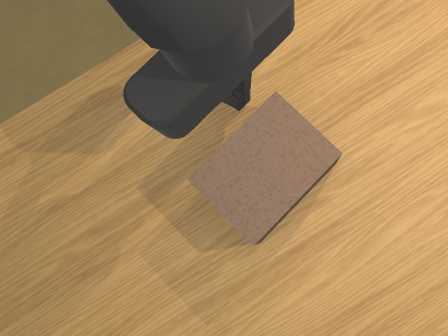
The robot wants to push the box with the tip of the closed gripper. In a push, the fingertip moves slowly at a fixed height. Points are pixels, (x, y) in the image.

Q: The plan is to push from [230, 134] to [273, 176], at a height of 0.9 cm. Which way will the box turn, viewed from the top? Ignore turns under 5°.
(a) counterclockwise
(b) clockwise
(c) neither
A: c
